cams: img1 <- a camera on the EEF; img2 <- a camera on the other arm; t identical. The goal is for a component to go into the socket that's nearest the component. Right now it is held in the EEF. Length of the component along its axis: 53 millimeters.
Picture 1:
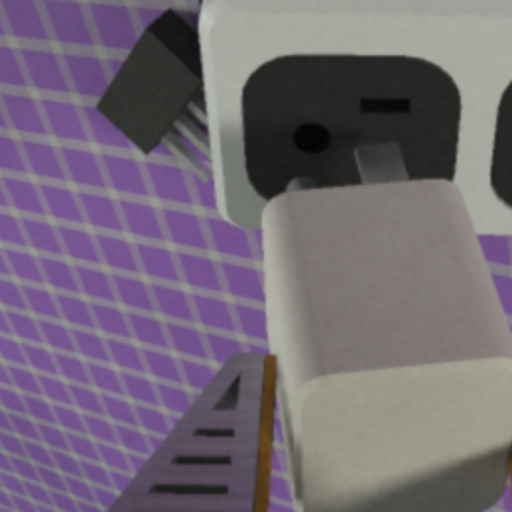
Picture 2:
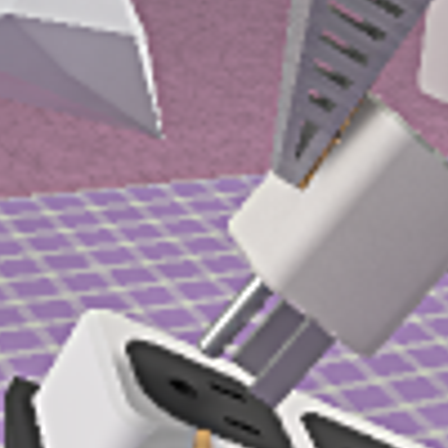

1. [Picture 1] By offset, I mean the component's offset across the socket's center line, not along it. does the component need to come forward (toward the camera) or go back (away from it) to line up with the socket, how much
forward, 3 mm

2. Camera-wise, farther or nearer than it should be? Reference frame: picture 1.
Farther

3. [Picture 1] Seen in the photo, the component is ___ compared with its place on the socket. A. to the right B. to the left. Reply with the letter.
B

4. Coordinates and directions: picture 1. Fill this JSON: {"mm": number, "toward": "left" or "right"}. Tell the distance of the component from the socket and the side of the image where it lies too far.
{"mm": 1, "toward": "left"}

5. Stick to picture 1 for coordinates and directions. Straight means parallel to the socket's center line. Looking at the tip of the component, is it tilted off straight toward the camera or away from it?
Away

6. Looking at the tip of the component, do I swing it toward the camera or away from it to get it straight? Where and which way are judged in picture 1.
Toward

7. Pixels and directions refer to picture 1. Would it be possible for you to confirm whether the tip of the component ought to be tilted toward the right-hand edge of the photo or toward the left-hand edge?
It ought to be tilted toward the right-hand edge.

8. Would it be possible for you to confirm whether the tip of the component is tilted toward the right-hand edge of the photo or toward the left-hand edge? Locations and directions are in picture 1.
It is tilted toward the left-hand edge.
